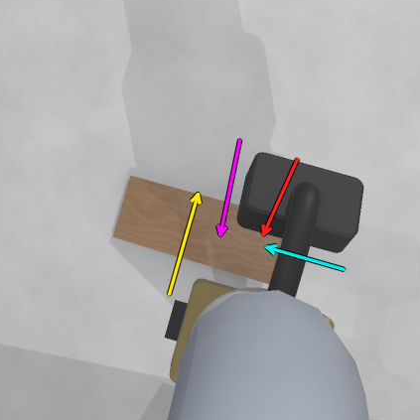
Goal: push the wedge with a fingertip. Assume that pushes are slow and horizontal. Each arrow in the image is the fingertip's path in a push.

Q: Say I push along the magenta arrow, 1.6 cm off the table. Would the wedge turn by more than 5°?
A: No
